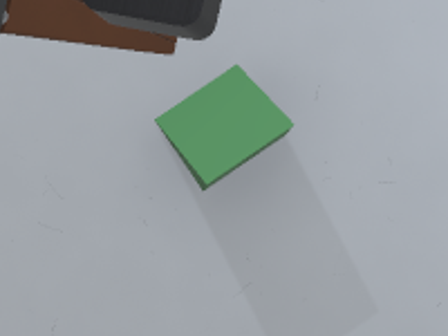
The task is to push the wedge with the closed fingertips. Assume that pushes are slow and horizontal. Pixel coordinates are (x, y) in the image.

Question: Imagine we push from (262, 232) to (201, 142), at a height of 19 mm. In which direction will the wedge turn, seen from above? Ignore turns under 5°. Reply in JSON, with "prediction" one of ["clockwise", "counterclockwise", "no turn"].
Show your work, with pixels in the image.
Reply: In the image, it goes mostly up.
The center of mass is at (228, 134).
The push's line passes left of the center of mass.
Pushing up, left of the center of mass, turns it clockwise.
Answer: {"prediction": "clockwise"}
